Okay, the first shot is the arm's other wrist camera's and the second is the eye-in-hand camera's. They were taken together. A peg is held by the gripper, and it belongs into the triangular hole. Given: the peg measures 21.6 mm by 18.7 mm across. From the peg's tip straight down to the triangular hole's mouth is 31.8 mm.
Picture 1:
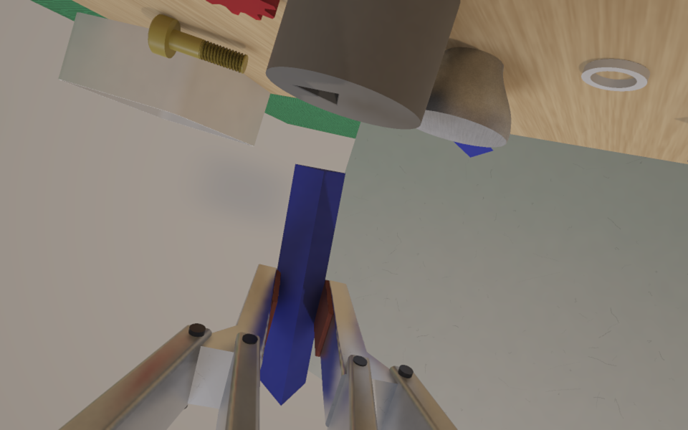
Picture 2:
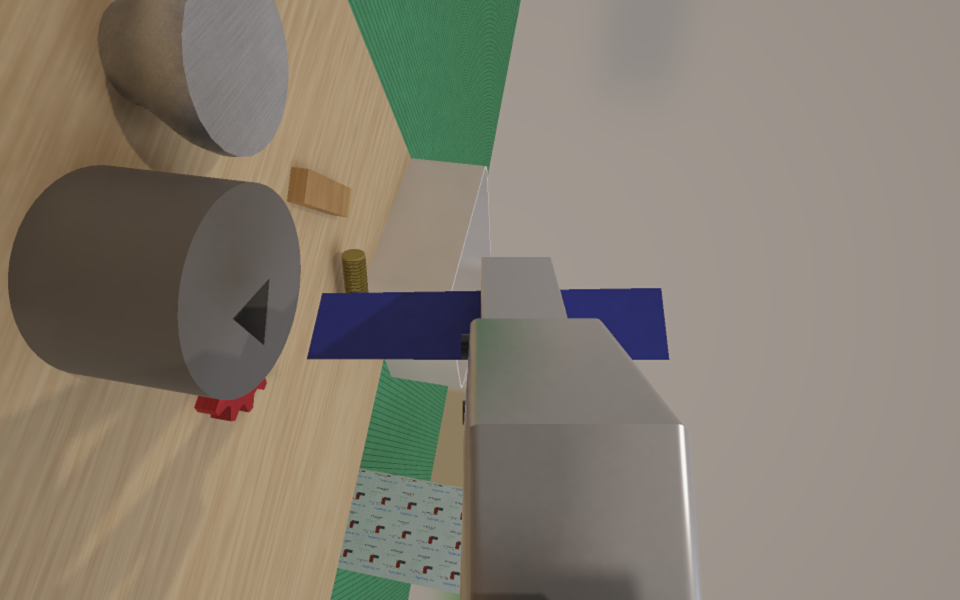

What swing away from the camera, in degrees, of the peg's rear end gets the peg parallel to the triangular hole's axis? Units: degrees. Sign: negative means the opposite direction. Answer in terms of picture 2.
1

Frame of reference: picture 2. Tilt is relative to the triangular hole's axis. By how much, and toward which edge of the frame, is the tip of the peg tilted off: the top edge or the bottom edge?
9° toward the bottom edge

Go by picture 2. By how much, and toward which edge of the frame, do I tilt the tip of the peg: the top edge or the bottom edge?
9° toward the top edge

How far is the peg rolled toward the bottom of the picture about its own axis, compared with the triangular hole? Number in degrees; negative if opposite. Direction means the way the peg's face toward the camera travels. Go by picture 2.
25

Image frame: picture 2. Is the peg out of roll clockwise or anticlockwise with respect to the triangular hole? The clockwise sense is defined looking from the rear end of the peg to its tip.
anticlockwise

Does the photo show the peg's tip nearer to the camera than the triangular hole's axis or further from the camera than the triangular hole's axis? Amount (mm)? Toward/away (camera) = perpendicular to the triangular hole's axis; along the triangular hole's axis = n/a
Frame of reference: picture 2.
18.7 mm nearer

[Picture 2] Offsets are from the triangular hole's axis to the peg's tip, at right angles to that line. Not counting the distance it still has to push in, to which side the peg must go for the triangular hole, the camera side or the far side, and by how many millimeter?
To the far side, 18.7 mm.
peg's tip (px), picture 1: (321, 169)
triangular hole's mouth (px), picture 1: (322, 95)
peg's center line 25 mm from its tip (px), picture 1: (310, 228)
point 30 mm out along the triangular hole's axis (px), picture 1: (302, 160)
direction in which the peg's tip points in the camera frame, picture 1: [0.19, -0.97, -0.14]
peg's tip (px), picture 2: (322, 335)
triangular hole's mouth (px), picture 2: (257, 314)
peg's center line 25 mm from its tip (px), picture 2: (403, 334)
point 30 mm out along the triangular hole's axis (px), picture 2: (341, 326)
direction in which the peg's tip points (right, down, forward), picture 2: [-0.99, 0.01, 0.15]
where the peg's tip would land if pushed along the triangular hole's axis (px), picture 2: (224, 320)
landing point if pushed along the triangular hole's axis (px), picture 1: (345, 93)

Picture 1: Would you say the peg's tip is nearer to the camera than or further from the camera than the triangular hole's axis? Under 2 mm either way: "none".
nearer

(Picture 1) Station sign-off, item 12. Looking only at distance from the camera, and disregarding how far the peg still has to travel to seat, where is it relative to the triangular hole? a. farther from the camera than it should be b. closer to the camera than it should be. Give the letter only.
b

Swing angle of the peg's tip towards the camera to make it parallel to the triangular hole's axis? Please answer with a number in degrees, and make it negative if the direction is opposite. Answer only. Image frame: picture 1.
-5

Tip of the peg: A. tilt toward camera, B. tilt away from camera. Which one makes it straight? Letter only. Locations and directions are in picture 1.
B
